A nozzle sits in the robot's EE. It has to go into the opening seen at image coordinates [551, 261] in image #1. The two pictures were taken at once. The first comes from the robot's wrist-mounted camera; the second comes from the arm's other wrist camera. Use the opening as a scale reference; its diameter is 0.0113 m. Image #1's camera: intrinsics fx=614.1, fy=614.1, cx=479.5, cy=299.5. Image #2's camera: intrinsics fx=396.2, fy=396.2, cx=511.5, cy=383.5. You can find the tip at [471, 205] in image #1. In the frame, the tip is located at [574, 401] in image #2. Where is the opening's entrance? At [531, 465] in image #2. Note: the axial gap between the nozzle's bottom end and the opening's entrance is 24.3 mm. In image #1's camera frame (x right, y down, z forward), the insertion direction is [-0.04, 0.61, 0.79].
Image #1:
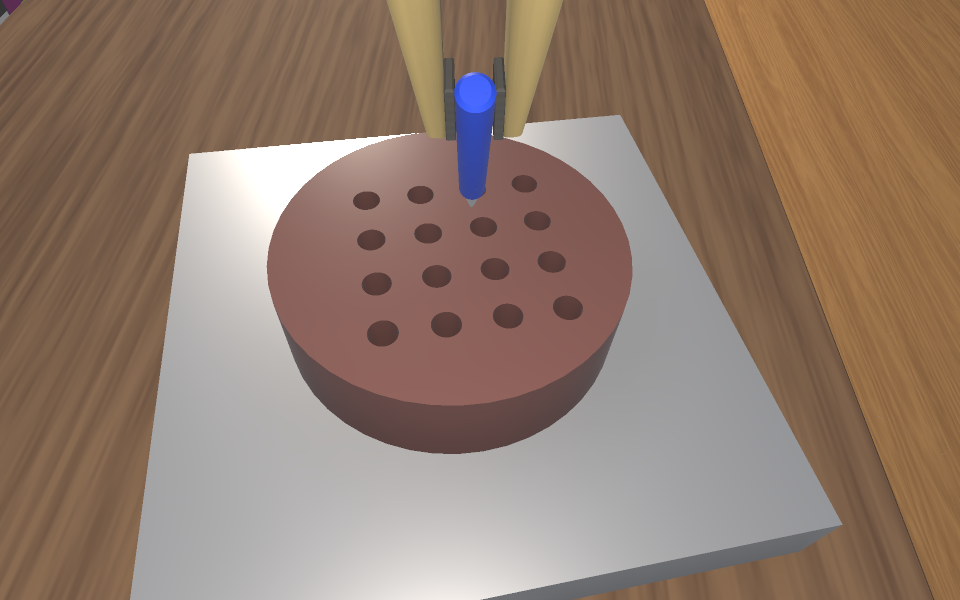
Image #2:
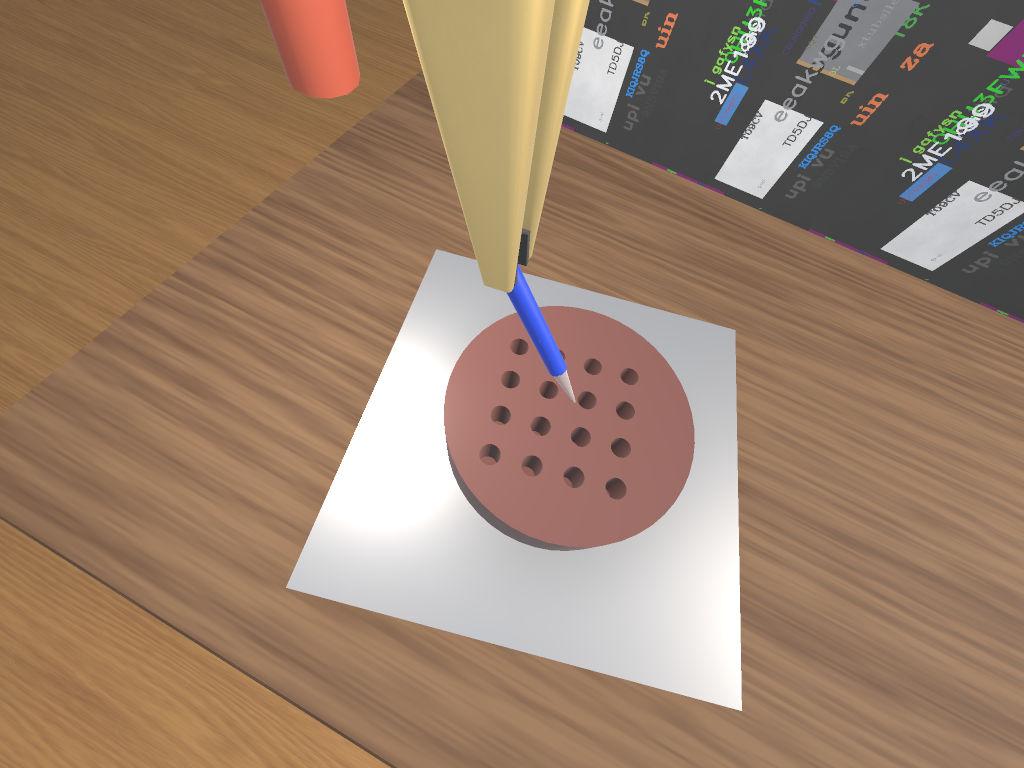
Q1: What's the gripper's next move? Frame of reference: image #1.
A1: Swing the nozzle's tail end 3° to the left and 33° further from the camera, pivoting on its tip. Move the nozzle 33 mm to the right. Then slide it straight in.
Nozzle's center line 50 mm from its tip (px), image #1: [472, 165]
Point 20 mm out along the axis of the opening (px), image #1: [559, 225]
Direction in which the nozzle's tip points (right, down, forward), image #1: [-0.02, 0.07, 1.00]
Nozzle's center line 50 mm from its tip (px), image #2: [539, 333]
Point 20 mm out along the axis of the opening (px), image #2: [538, 455]
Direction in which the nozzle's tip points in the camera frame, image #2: [0.40, 0.60, 0.70]
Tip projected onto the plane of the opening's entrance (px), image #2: [563, 418]
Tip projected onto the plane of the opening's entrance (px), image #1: [469, 249]
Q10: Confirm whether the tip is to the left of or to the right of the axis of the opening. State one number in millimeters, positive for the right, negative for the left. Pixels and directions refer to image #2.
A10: 18
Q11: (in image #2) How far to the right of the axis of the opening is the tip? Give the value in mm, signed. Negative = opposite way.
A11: 18
